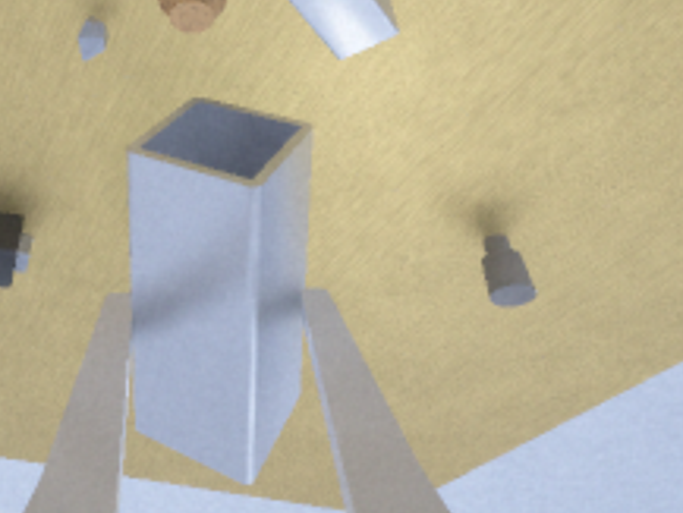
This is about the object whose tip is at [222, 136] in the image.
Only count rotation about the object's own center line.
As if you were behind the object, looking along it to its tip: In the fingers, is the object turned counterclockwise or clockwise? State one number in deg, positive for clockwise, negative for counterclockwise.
-30
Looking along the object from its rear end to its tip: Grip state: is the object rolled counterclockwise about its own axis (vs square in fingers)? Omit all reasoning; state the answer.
Yes
